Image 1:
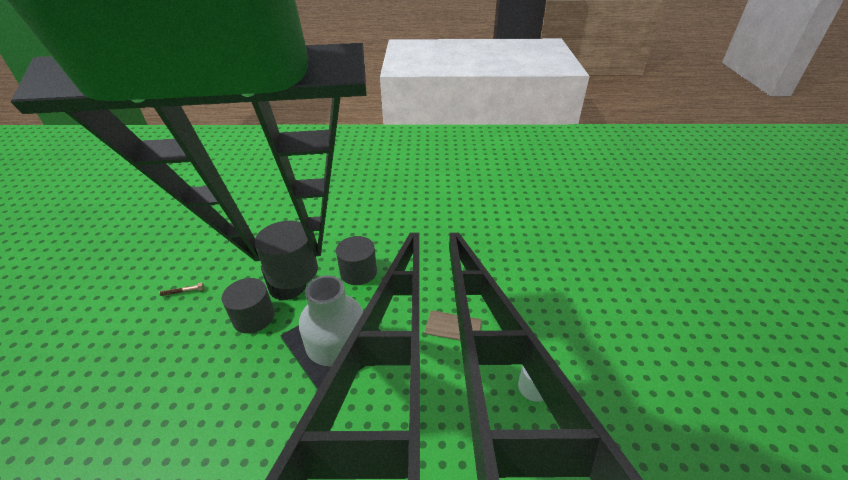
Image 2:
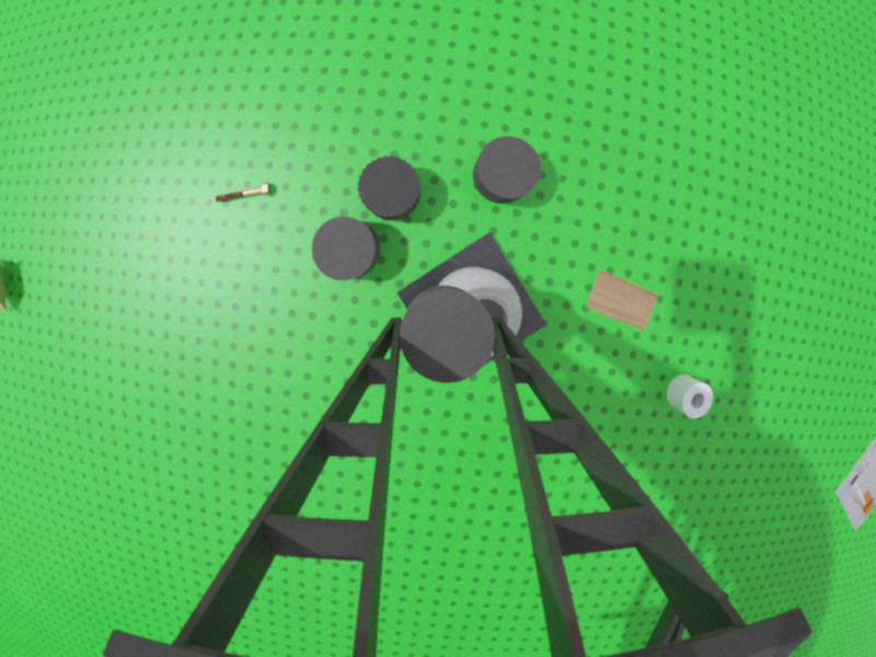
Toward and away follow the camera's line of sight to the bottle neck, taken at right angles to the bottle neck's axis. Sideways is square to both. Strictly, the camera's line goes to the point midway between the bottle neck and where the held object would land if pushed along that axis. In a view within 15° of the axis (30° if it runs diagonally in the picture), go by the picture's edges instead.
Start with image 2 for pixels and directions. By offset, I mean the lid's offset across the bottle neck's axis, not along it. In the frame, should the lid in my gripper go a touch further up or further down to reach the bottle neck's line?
down

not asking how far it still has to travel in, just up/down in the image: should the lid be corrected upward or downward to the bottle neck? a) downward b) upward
a

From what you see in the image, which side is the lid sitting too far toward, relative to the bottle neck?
The left

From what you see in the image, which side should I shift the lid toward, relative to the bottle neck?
The right

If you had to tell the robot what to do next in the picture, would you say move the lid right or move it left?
I'd say move it right.
